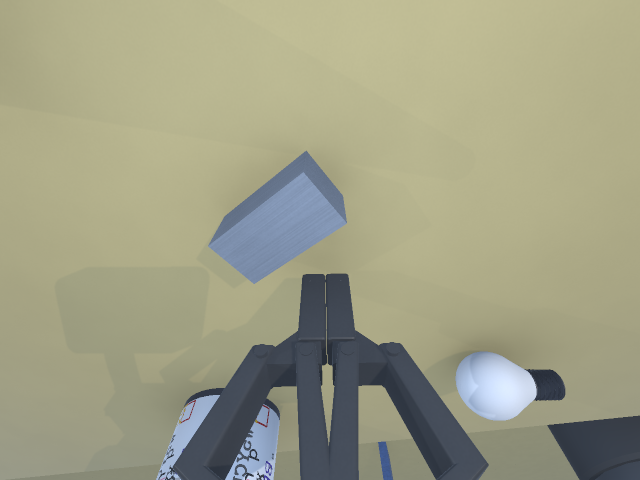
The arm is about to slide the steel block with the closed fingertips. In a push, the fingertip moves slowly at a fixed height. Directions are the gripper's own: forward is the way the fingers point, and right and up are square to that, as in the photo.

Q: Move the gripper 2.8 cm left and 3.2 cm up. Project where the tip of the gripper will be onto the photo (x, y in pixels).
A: (255, 230)

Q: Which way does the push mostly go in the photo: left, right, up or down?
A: left

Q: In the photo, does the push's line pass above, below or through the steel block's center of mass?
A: Below it

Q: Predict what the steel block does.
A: It slides, and turns clockwise by about 40° (seen from above).
